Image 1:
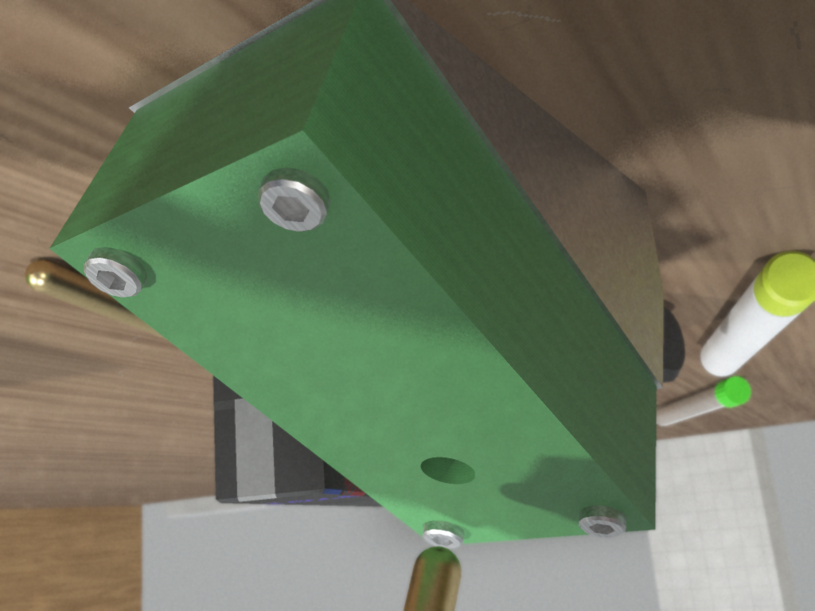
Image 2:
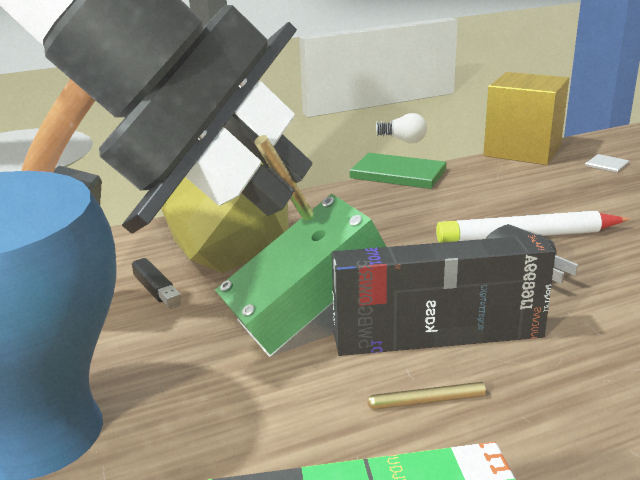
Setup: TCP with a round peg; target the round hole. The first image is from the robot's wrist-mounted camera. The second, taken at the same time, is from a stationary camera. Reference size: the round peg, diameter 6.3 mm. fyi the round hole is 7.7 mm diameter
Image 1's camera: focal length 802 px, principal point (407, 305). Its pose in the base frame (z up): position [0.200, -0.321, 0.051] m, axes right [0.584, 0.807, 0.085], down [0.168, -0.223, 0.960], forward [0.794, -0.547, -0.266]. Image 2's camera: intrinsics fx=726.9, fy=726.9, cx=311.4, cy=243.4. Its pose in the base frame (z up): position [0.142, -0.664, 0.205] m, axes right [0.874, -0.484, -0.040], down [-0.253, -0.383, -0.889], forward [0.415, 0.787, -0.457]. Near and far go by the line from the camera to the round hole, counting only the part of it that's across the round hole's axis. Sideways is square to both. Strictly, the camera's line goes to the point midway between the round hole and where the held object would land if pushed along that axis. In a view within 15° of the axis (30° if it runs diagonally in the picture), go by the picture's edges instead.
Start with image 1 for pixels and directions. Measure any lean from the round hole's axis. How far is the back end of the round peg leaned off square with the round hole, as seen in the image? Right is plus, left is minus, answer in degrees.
-2°
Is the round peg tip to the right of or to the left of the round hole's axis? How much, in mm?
Right, 1.1 mm
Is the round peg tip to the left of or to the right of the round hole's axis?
Right
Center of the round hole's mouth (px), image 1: (448, 470)
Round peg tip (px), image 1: (442, 548)
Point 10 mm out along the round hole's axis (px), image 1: (435, 539)
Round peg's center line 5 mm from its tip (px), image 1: (434, 586)
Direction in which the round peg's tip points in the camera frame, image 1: [0.23, -0.78, 0.58]
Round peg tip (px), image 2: (310, 218)
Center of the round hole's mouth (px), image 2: (318, 235)
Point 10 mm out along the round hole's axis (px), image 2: (309, 221)
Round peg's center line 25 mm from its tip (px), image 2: (287, 182)
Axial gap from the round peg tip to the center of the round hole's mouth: 10.8 mm
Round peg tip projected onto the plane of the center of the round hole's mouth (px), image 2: (319, 233)
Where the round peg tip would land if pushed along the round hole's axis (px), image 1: (455, 474)
